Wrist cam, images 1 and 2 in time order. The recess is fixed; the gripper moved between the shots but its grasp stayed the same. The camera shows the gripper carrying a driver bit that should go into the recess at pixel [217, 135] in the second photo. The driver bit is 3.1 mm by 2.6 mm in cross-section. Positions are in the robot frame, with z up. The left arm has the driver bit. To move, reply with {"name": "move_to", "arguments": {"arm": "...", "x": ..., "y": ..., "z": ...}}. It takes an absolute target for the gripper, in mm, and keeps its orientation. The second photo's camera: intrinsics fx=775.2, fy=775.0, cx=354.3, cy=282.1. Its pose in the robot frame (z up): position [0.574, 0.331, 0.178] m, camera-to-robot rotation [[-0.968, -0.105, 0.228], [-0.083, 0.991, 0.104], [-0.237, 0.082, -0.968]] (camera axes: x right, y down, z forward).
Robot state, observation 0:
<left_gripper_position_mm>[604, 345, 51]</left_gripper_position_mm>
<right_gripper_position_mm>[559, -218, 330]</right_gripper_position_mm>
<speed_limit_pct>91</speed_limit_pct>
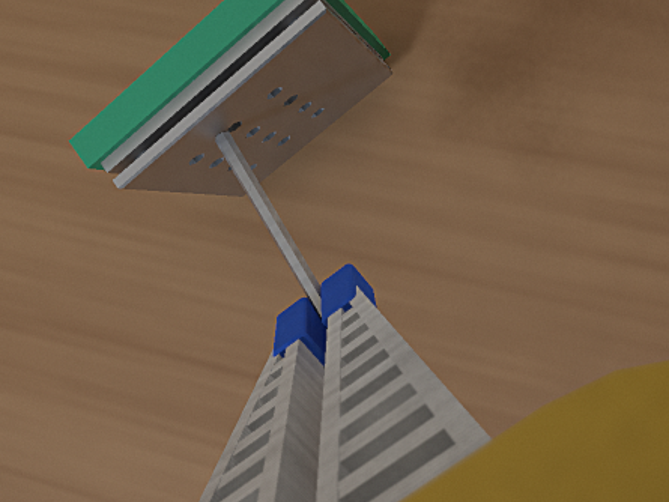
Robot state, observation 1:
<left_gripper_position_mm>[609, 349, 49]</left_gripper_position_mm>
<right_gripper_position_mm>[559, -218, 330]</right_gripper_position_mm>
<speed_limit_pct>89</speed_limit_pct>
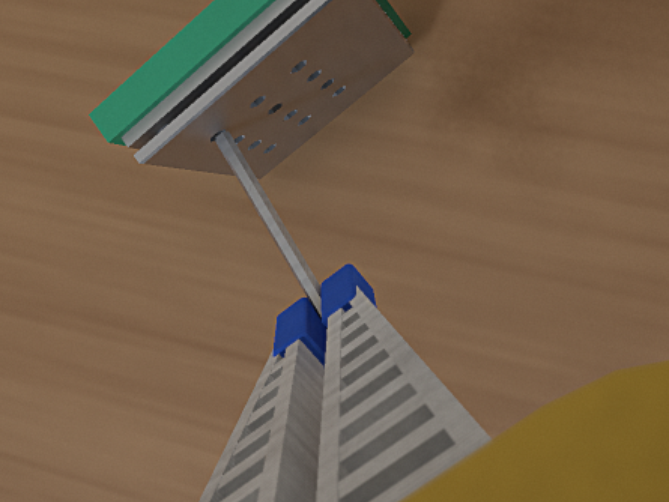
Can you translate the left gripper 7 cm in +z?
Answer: {"name": "move_to", "arguments": {"arm": "left", "x": 609, "y": 349, "z": 119}}

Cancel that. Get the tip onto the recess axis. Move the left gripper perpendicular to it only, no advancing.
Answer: {"name": "move_to", "arguments": {"arm": "left", "x": 609, "y": 349, "z": 49}}

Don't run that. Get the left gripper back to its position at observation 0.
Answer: {"name": "move_to", "arguments": {"arm": "left", "x": 604, "y": 345, "z": 51}}

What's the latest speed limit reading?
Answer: 89%
